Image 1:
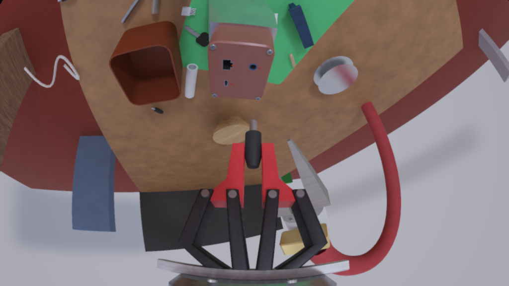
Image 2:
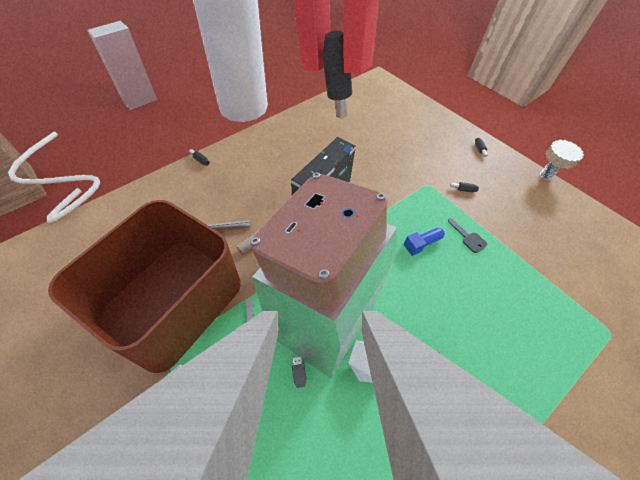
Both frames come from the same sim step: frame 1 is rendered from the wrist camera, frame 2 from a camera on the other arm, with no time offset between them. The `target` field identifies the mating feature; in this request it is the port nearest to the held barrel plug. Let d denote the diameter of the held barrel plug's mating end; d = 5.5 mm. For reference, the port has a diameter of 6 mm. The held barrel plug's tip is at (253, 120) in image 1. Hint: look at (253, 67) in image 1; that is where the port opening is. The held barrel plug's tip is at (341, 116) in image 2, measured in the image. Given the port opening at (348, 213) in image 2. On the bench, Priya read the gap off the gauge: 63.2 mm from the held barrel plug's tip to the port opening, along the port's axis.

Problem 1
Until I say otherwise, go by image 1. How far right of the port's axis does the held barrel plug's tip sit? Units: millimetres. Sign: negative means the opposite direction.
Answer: 1
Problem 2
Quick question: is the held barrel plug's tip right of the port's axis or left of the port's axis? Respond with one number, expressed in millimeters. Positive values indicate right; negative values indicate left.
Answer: 1
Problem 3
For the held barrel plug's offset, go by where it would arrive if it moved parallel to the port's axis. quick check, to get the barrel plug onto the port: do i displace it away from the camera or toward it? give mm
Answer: away from the camera, 2 mm
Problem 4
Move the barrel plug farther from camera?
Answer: Yes
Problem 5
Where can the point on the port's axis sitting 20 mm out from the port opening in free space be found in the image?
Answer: (252, 81)
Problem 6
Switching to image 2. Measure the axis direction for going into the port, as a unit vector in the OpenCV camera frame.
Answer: [0.14, 0.64, 0.76]
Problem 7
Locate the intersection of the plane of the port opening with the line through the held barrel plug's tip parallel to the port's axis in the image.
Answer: (350, 210)
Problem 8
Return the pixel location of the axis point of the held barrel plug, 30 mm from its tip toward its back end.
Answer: (335, 48)
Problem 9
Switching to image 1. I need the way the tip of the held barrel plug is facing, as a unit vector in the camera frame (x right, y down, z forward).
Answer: [0.00, -0.91, 0.42]
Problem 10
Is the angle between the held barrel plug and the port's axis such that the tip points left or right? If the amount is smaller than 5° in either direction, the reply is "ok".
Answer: ok
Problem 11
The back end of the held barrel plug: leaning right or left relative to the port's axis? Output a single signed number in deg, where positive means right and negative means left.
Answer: 0
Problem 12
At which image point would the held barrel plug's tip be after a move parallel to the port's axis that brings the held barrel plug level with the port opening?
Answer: (253, 65)
